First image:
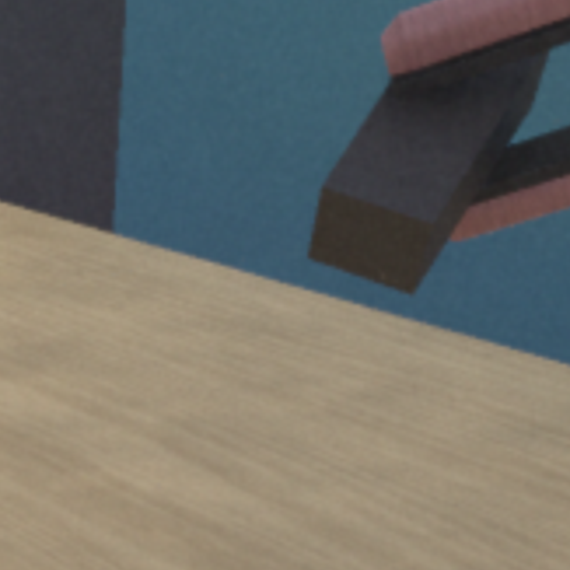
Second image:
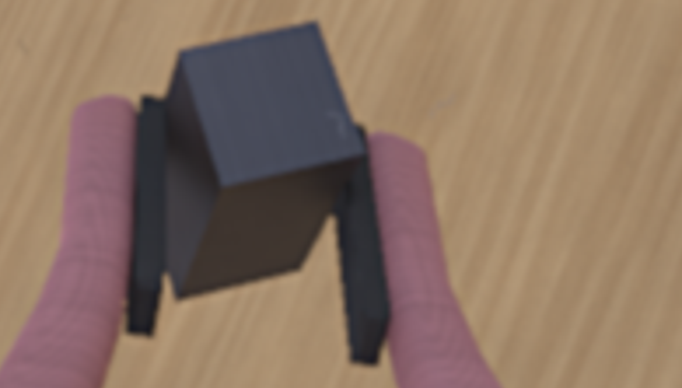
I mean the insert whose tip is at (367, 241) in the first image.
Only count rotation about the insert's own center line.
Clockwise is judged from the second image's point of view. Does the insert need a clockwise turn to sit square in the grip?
Yes
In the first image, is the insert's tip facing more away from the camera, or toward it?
Toward
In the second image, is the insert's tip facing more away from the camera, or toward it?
Away
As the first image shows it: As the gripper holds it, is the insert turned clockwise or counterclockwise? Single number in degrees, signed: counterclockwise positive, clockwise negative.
-22
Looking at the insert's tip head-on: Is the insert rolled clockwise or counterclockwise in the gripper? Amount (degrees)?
Clockwise, 22 deg
